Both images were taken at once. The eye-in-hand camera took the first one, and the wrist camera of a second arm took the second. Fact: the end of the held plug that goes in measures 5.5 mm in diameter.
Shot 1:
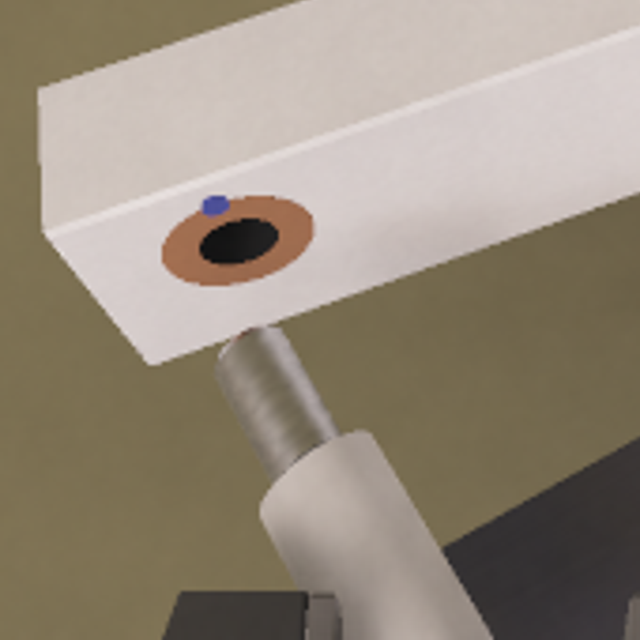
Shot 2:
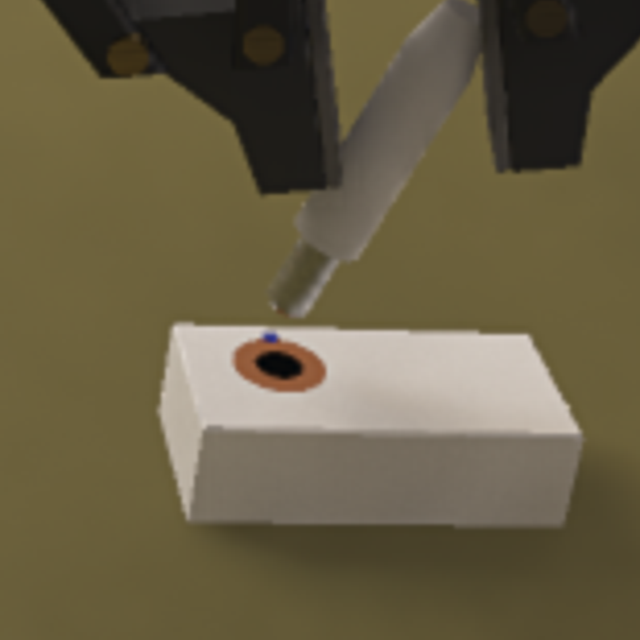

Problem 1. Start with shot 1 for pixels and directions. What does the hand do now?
Tilt the held plug's rear end 19.3° left, pivoting on its leading end. Move the held plug 0.7 mm right. Then slide it straight in.
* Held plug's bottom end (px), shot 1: (243, 345)
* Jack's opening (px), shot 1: (239, 241)
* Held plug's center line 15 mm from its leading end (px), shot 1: (347, 530)
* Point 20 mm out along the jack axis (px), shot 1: (276, 507)
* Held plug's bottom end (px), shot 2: (283, 306)
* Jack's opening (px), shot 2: (279, 365)
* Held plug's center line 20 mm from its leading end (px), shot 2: (364, 177)
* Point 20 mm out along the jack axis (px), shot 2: (304, 221)
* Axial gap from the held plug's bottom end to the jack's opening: 8.2 mm
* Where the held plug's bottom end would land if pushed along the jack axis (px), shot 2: (273, 364)
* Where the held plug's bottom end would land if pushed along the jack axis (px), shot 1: (229, 243)
